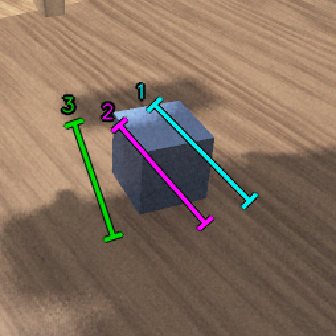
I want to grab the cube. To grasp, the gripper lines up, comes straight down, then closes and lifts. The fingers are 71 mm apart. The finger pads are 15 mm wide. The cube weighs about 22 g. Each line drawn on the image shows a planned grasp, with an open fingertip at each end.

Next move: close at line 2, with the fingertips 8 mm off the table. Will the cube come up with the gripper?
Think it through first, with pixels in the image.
Open fingertips: (119, 125) and (205, 223)
Way in: clear.
The fingers overlap it by 21 mm from their tips.
Width at the pads: 29 mm
Once gripped, the pads press on it head-on.
Weight: about 22 g
Center of mass: (160, 155), 1 mm horizontally from the middle of where it's gripped
The pads can hold that.
Answer: Yes.
